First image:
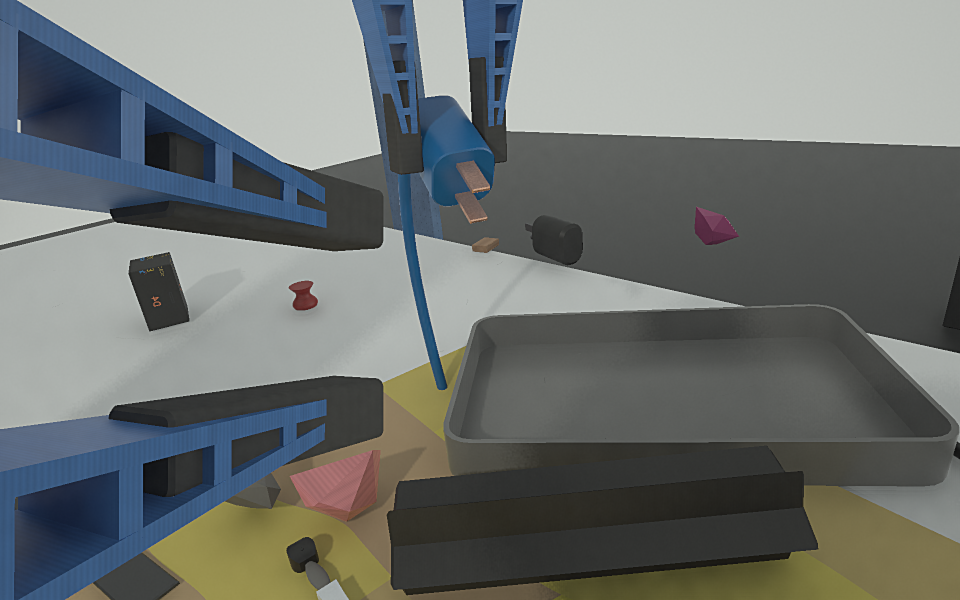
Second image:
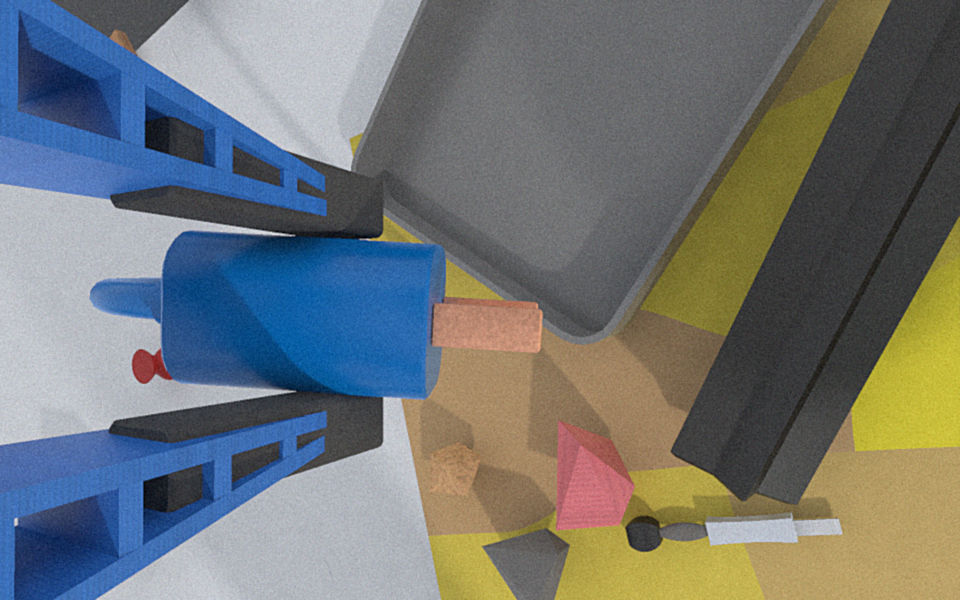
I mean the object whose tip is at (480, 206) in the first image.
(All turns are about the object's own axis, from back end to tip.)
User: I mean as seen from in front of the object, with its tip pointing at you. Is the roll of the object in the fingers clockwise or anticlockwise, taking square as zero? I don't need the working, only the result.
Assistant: anticlockwise
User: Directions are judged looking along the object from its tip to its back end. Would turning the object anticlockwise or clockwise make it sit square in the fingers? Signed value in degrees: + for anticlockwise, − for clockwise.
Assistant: -5.5
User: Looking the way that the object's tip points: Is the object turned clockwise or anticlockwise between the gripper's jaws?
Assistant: clockwise
